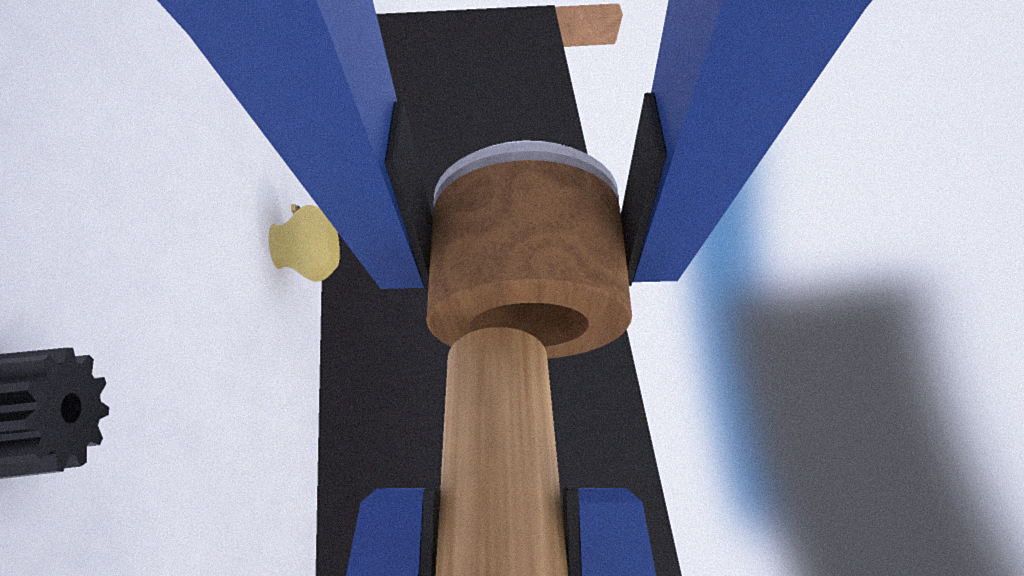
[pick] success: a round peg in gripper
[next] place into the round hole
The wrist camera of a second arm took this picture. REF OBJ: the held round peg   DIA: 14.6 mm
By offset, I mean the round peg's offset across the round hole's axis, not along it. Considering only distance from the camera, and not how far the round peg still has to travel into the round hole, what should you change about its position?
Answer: Move it closer to the camera
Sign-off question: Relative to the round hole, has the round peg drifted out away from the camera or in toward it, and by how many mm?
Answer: Out away from the camera, 1.0 mm
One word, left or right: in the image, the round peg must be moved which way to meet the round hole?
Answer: right
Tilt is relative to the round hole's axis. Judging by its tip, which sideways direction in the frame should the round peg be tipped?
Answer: Right
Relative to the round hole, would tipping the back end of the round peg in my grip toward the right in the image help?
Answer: No
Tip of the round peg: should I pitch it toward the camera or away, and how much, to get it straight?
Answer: Toward, 18°
